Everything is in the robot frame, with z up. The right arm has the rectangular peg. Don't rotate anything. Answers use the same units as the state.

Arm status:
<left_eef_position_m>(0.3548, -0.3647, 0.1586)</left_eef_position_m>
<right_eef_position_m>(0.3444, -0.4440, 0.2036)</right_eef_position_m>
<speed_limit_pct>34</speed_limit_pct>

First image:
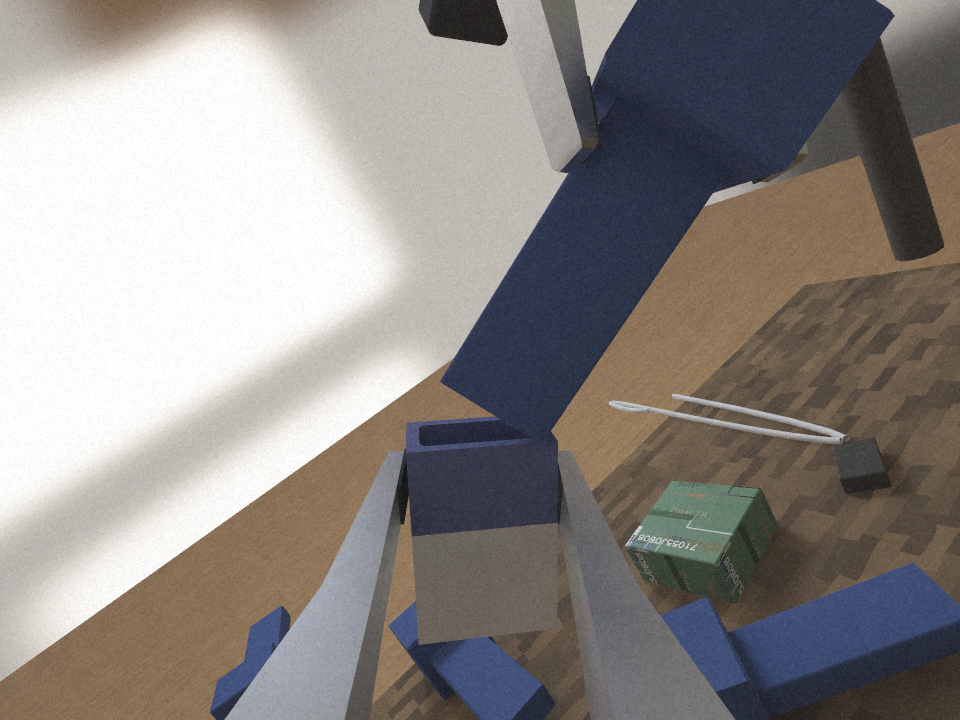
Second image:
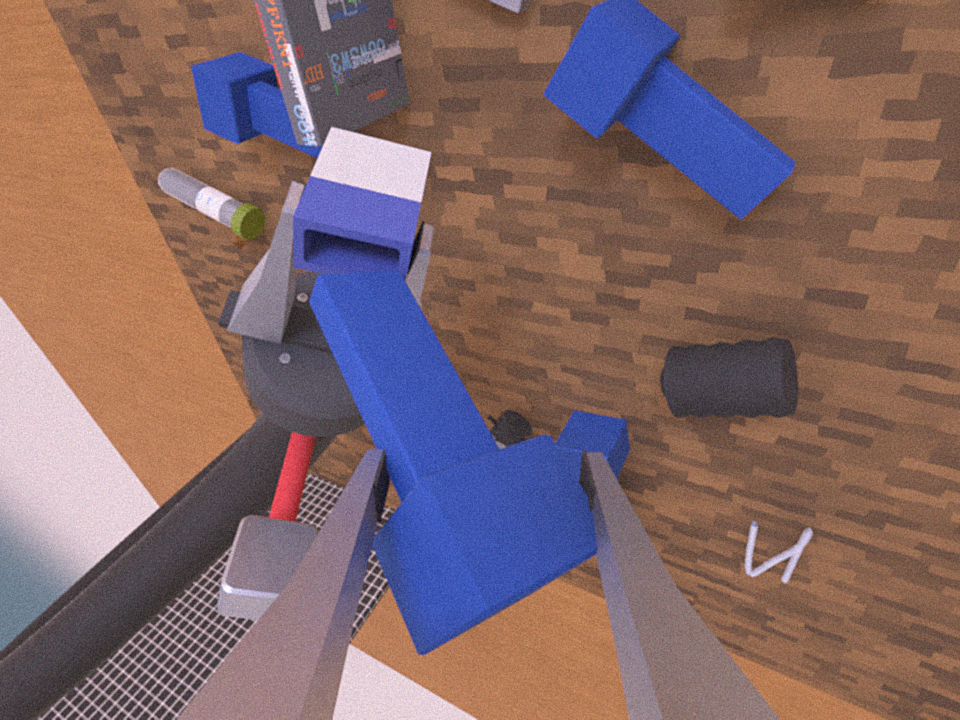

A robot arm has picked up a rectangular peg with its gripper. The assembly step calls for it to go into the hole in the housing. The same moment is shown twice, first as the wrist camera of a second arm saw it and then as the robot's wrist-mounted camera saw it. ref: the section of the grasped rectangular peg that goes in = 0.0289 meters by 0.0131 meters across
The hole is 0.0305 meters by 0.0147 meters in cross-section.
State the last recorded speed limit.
34%
